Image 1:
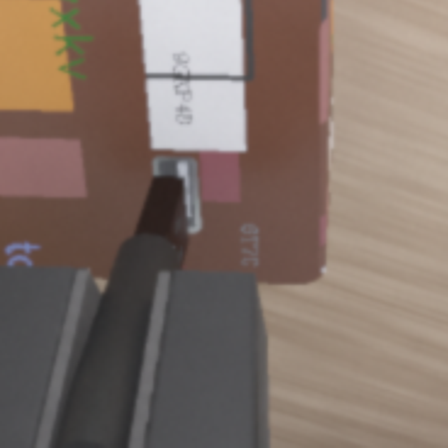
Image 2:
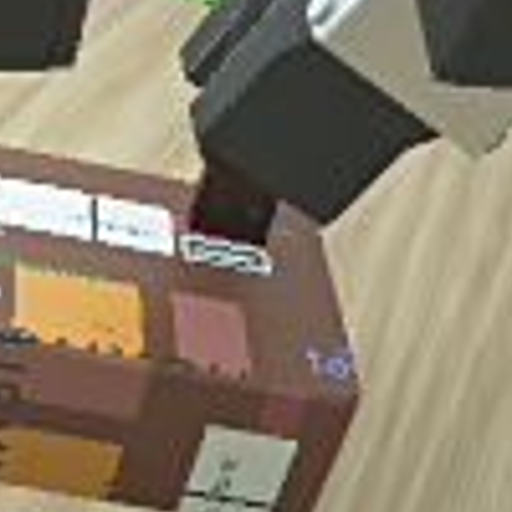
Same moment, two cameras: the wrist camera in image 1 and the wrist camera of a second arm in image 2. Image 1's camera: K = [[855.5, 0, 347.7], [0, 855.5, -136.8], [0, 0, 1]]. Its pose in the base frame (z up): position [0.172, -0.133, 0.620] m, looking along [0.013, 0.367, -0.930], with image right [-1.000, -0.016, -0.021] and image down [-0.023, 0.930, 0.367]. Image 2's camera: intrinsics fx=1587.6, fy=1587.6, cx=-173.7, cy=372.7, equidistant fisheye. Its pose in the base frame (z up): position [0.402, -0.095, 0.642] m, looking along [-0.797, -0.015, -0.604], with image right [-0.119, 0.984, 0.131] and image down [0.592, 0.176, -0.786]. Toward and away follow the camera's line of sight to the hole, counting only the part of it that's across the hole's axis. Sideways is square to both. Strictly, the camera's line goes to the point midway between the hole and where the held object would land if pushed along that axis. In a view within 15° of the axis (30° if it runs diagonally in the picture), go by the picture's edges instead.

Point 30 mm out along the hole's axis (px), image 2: (280, 80)
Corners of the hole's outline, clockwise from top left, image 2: (185, 238), (262, 253), (266, 270), (188, 255)
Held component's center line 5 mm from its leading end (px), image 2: (234, 204)
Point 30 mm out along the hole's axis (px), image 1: (122, 387)
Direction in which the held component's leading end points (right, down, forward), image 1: [0.02, -0.37, 0.93]
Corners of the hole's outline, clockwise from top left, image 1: (157, 160), (191, 161), (195, 228), (163, 227)
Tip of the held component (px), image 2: (225, 232)
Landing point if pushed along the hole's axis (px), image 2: (219, 252)
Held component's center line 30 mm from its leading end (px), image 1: (112, 413)
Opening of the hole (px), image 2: (225, 254)
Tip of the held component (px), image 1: (171, 208)
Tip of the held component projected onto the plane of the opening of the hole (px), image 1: (177, 189)

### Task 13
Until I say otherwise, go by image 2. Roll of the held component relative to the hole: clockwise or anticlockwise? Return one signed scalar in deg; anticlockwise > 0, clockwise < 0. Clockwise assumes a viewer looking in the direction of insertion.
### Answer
0.0
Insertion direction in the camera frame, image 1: [0.02, -0.37, 0.93]
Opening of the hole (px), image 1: (177, 194)

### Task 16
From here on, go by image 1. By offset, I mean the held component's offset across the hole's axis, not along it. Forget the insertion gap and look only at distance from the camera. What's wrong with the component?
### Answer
Too close to the camera.

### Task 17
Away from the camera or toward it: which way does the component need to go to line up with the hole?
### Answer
away
